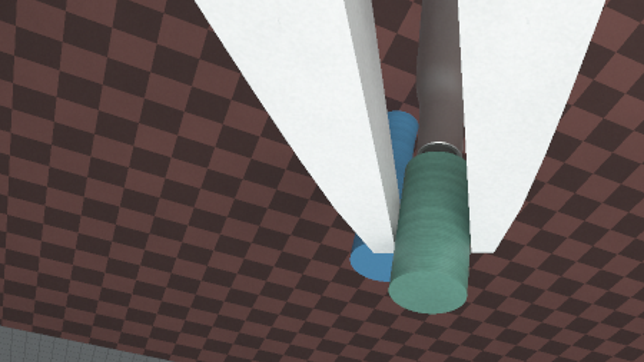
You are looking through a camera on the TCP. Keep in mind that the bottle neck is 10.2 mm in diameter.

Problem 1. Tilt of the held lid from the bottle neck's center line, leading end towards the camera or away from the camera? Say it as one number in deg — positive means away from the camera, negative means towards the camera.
-1
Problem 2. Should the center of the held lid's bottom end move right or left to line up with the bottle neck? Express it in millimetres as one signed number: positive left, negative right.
0.3
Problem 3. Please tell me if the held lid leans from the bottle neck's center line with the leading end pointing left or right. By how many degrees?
2° right
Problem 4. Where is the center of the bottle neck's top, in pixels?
[439, 158]
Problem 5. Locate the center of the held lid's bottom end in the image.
[439, 174]
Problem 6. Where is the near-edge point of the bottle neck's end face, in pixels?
[440, 142]
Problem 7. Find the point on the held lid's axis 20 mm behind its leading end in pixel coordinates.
[432, 247]
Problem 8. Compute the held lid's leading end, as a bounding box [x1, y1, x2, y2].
[405, 150, 474, 196]
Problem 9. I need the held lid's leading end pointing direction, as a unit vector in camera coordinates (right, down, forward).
[0.03, -0.81, 0.59]
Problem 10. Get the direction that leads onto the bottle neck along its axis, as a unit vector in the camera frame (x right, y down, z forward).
[-0.01, -0.80, 0.60]
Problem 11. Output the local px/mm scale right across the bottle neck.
4.5
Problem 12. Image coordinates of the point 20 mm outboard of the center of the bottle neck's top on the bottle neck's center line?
[435, 229]
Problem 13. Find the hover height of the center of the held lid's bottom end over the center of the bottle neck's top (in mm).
3.5
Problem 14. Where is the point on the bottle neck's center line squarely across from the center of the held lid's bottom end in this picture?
[438, 170]
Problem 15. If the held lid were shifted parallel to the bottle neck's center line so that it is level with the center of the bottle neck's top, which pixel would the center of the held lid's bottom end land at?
[440, 162]
